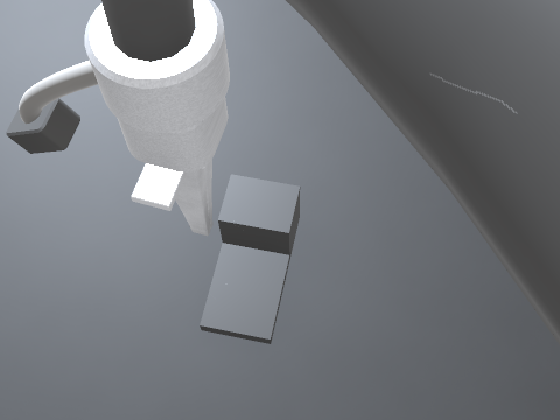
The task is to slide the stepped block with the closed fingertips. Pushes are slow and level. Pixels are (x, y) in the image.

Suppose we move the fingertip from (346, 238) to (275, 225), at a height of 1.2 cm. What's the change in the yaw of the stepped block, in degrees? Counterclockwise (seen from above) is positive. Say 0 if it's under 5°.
16
